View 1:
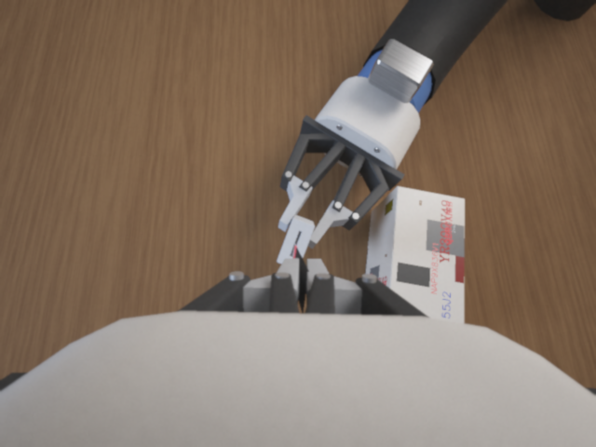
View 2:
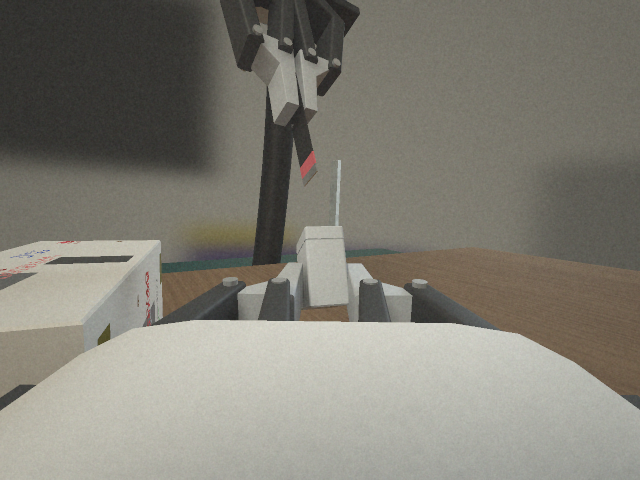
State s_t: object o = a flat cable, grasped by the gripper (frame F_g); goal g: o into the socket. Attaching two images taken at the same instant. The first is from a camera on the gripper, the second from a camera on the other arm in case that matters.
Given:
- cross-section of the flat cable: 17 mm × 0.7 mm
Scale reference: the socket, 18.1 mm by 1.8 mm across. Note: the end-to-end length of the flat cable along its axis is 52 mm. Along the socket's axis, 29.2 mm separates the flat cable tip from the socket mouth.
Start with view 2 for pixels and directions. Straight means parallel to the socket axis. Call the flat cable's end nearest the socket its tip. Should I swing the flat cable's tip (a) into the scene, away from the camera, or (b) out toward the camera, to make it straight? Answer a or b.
b

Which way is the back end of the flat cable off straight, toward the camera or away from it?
Toward the camera, by 2°.
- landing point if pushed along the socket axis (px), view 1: (294, 248)

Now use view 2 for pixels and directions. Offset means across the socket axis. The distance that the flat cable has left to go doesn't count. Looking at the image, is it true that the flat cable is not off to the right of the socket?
Yes

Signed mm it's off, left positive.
1 mm
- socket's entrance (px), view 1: (295, 244)
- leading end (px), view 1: (292, 258)
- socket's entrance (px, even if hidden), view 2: (317, 236)

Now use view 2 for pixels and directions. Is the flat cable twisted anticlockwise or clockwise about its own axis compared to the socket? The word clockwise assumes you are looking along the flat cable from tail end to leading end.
anticlockwise

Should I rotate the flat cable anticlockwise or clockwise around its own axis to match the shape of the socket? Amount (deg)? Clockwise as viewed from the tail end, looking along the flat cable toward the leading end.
clockwise, 13 degrees

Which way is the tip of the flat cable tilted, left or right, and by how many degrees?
Right, 7 degrees

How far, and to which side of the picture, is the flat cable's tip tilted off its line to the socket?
7° to the right
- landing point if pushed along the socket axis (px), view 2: (315, 238)

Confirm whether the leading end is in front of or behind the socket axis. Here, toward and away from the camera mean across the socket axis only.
behind
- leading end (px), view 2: (310, 179)
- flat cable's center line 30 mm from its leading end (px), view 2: (298, 123)
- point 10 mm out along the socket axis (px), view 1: (295, 246)
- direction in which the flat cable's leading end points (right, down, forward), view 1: [-0.11, -0.13, 0.99]
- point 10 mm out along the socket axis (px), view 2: (315, 215)
